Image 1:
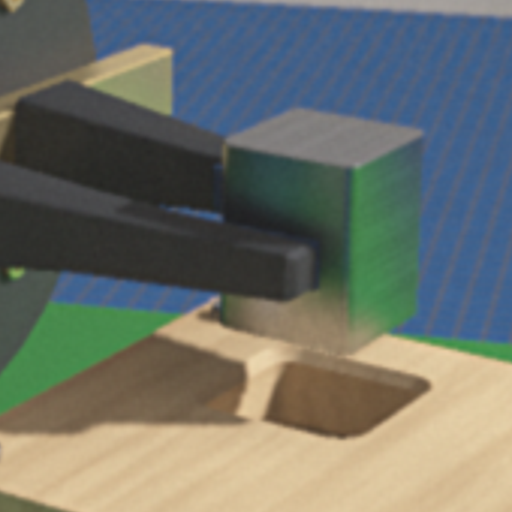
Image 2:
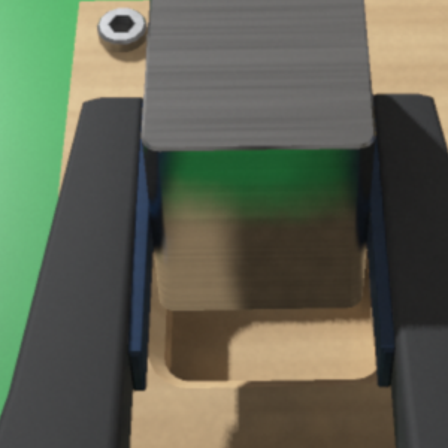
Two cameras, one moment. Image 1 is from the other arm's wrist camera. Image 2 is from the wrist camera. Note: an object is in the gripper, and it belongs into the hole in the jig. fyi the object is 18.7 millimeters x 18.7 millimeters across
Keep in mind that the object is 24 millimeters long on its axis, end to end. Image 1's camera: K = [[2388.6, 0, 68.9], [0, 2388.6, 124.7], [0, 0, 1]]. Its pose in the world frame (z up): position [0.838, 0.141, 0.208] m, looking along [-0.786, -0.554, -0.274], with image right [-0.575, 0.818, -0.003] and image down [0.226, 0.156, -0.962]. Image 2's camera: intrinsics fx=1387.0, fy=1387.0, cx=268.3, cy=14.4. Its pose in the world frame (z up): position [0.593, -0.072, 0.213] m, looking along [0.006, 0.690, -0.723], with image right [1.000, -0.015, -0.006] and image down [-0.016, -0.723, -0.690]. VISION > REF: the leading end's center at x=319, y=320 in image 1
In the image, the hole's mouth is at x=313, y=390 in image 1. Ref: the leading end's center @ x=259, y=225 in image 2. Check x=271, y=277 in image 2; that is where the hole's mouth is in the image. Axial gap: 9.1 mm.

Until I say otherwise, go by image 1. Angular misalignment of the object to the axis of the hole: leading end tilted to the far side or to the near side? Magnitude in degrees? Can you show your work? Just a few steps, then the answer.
Leading end at x=319, y=320
20 mm back along its center line: x=323, y=166
If it were straight, that would be at x=323, y=166
The difference has a component of 0.1 px to the near side
At about 2.37 px/mm, that's 0.1 / 2.37 = 0.0 mm
Its back end leans asin(0.0 / 20) = 0° that way
So: 0 degrees
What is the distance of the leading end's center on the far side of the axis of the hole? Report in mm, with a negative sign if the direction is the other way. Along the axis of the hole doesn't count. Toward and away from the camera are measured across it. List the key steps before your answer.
Image 1: leading end at x=319, y=320, hole at x=313, y=390
Image 2: leading end at x=259, y=225, hole at x=271, y=277
Let g be the gap along the axis, d the offset away from image 1's camera, and s the offset to the right in image 1
s ≈ 0.5 mm
In image 1 it looks 8.7 mm out along the axis: 0.93 g + 0.38 d = 8.7
In image 2 it looks -1.1 mm across the axis (right is positive): -0.87 d - 0.49 s = -1.1
Solving: g = 9.0 mm, d = 1.0 mm
So: 1.0
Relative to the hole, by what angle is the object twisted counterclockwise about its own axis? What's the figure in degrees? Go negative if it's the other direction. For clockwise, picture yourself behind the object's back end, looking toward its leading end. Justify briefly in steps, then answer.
Across its leading end, its midline runs from x=254, y=305 to x=386, y=335
Matched to the hole, that would run from x=254, y=305 to x=386, y=335
So it's rolled about 0°
So: 0
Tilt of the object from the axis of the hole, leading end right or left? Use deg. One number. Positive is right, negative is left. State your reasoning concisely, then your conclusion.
Leading end at x=319, y=320
20 mm back along its center line: x=323, y=166
If it were straight, that would be at x=323, y=166
The difference has a component of 0.2 px left
At about 8.24 px/mm, that's 0.2 / 8.24 = 0.0 mm
Its back end leans asin(0.0 / 20) = 0° that way
So: 0
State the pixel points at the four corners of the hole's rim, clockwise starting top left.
x=196, y=398, x=282, y=347, x=427, y=382, x=346, y=437
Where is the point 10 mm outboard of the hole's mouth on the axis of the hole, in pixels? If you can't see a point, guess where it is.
x=315, y=315
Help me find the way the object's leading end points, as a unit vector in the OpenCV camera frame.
[0.00, 0.96, 0.28]
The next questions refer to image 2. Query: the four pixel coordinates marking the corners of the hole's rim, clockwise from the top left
x=169, y=194, x=369, y=190, x=384, y=370, x=162, y=374
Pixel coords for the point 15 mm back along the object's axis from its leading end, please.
x=258, y=126
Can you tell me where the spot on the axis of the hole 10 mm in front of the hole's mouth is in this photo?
x=271, y=219
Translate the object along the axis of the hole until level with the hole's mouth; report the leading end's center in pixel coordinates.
x=260, y=278
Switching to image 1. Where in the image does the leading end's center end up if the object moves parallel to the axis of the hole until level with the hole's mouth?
x=317, y=387
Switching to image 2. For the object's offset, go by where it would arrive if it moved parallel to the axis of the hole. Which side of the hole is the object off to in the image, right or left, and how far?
Left, 1.1 mm
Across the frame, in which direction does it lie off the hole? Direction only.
left
